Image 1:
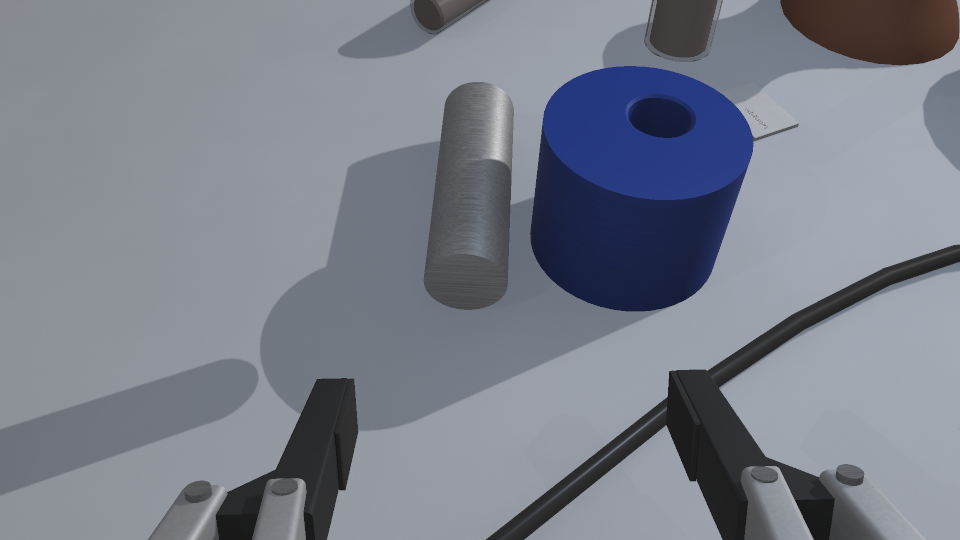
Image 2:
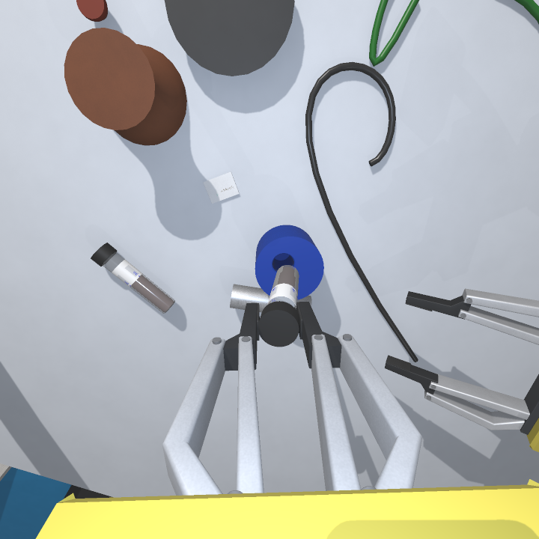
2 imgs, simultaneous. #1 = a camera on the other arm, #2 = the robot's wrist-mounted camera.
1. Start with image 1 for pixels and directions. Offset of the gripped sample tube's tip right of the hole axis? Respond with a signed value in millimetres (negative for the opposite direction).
0.0
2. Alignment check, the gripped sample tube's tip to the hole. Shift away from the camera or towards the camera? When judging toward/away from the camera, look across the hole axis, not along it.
Away
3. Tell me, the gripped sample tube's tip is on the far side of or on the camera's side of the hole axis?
Camera's side
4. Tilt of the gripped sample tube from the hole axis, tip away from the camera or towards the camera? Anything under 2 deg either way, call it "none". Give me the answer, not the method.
Towards
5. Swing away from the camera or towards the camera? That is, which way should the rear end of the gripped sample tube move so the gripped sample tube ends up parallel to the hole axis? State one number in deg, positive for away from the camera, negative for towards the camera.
-8
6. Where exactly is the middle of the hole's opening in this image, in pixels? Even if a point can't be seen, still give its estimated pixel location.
(660, 115)
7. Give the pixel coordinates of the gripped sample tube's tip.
(676, 48)
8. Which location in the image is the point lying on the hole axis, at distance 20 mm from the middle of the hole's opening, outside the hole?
(672, 64)
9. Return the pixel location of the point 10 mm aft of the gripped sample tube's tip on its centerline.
(683, 17)
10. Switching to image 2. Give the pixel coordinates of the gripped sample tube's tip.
(287, 275)
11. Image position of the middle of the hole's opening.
(283, 264)
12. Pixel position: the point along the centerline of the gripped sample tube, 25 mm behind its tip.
(285, 285)
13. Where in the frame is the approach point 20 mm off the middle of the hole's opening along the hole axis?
(285, 271)
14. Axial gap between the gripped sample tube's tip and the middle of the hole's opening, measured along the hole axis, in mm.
27.5 mm
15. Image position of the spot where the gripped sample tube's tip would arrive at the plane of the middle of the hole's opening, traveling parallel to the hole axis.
(285, 265)
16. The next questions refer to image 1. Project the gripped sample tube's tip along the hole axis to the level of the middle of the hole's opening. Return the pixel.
(659, 118)
